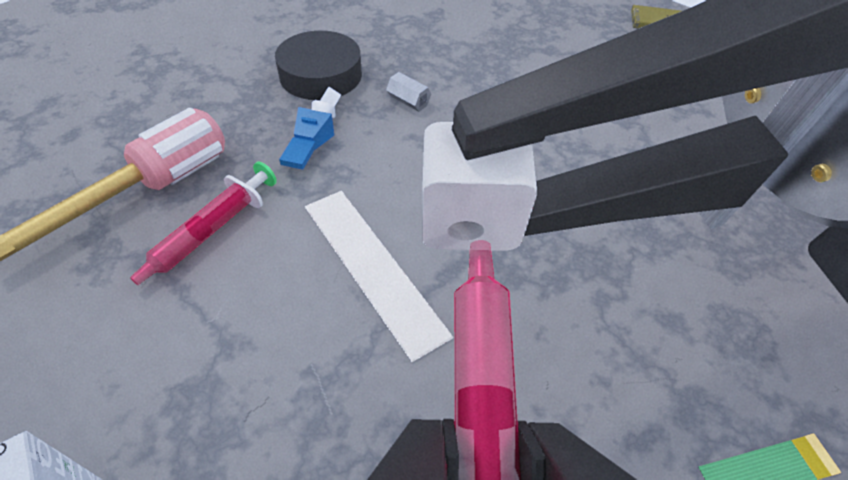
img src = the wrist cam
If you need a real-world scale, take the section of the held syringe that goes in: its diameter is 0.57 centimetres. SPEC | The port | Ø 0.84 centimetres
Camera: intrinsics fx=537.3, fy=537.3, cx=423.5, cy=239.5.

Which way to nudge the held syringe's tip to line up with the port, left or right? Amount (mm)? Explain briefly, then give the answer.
Tip at (480, 245), port at (465, 231)
Gap along the axis ≈ 4.5 mm
Pushed straight in, it lands at (479, 227)
Its miss has a component of 13.9 px right
Scale that way ≈ 4.42 px/mm
Offset = 13.9 / 4.42 = 3.1 mm
Answer: Left, 3.1 mm
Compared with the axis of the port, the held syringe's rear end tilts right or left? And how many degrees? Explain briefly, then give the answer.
Tip at (480, 245)
30 mm back along its center line: (484, 379)
If it were straight, that would be at (484, 379)
The difference has a component of 0.2 px right
At about 5.2 px/mm, that's 0.2 / 5.2 = 0.0 mm
Its rear end leans asin(0.0 / 30) = 0° that way
Answer: 0 degrees
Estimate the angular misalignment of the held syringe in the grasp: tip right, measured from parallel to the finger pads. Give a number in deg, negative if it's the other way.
0
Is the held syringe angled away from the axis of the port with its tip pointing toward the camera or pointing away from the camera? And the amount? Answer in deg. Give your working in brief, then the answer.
If it were straight, the held syringe would be seen about 60° from end-on
It's seen about 60° from end-on
Its rear end leans 60 - 60 = 0°
Answer: 0 degrees
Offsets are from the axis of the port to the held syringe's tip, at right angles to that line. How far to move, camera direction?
1.2 mm away from the camera.
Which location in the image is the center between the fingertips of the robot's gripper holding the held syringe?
(484, 442)
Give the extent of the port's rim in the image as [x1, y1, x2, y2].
[447, 221, 484, 240]
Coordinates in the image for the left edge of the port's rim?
(447, 231)
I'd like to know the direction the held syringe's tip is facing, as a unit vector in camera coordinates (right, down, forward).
[0.03, -0.86, 0.51]
